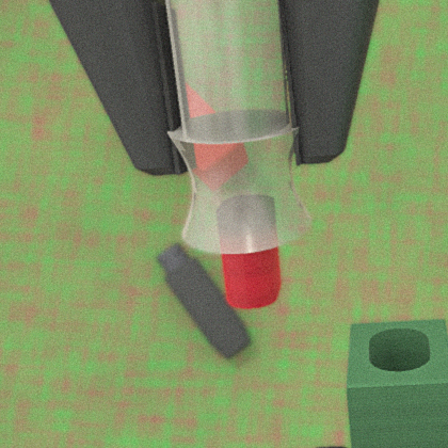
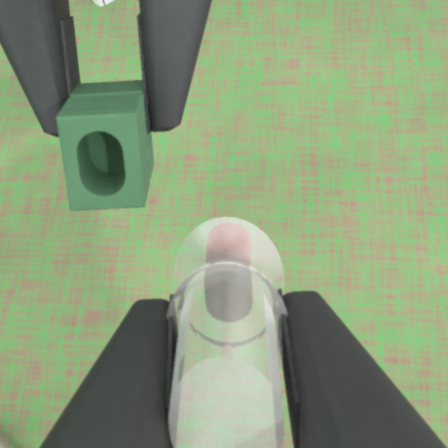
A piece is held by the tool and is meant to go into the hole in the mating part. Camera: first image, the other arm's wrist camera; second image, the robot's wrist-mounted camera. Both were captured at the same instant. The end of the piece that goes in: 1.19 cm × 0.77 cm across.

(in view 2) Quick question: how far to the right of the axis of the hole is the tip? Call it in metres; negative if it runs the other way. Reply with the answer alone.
+0.0245
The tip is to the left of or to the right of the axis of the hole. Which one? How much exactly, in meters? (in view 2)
Right, 0.0245 m
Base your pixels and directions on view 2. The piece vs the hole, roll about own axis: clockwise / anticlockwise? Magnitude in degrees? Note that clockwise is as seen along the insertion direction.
0°
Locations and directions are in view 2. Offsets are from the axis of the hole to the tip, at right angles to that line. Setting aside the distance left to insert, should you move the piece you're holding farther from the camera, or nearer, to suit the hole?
Nearer
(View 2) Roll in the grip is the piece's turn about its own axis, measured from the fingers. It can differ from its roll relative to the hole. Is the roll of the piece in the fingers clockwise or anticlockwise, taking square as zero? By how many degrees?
0°
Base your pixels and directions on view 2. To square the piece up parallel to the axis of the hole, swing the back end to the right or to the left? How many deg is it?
Right, 1°
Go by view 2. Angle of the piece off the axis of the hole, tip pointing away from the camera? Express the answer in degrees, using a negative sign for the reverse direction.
-1
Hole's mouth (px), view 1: (399, 348)
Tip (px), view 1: (255, 294)
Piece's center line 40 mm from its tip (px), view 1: (225, 11)
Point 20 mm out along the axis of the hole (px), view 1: (391, 202)
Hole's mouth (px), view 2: (101, 164)
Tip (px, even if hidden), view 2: (229, 250)
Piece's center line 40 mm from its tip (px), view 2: (226, 402)
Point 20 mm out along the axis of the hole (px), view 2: (82, 213)
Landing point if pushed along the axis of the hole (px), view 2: (229, 246)
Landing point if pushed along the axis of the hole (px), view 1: (256, 303)
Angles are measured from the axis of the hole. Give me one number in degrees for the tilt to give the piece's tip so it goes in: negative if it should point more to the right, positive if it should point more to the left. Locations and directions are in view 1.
-2°
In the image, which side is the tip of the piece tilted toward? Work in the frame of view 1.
Left
